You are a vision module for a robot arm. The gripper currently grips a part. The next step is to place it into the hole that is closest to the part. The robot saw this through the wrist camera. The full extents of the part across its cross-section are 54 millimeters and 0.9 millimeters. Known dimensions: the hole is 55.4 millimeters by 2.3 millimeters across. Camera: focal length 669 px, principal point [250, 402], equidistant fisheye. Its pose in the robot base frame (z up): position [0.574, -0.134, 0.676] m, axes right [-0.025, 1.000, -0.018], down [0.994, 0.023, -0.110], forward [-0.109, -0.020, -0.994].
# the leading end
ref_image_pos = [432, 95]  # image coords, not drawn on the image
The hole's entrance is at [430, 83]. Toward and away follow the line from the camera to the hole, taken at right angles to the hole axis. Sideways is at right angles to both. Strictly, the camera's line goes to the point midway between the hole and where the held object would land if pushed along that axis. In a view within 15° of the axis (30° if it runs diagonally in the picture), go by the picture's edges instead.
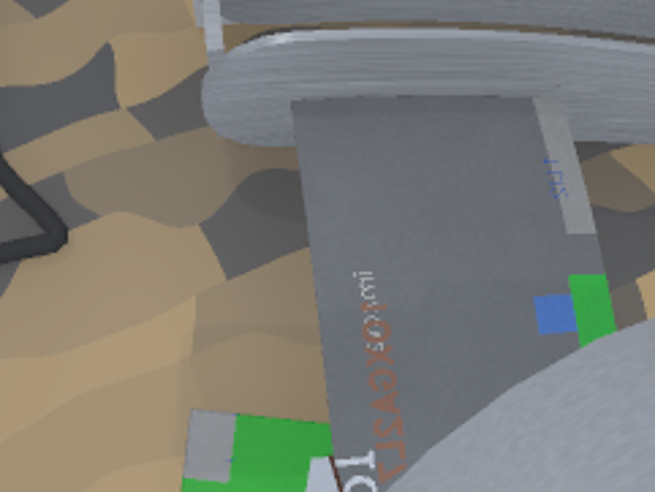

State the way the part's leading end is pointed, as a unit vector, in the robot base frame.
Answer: [-0.99, -0.12, -0.01]

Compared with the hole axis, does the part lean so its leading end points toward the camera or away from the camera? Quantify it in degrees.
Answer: 0 deg

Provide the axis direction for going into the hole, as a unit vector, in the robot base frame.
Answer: [-0.99, -0.12, 0.00]

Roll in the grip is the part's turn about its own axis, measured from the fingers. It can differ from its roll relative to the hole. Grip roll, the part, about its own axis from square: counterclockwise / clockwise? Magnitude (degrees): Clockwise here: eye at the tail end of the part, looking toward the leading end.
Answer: 0 deg

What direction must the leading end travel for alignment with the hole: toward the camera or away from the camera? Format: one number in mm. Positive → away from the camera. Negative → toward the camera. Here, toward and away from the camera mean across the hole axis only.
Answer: 0.0

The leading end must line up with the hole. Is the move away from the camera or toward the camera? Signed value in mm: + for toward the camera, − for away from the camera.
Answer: 0.0

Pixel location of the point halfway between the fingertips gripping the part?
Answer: [489, 451]

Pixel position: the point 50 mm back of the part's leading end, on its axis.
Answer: [482, 354]

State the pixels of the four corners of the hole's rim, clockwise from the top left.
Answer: [286, 85], [560, 84], [556, 89], [285, 92]

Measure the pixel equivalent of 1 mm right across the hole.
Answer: 5.2

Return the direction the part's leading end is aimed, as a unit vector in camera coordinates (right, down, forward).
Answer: [-0.09, -0.99, 0.12]

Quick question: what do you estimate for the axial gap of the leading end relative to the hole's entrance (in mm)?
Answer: 2.9 mm

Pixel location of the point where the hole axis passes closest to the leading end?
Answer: [433, 96]

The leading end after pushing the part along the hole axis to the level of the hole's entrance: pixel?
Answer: [429, 83]
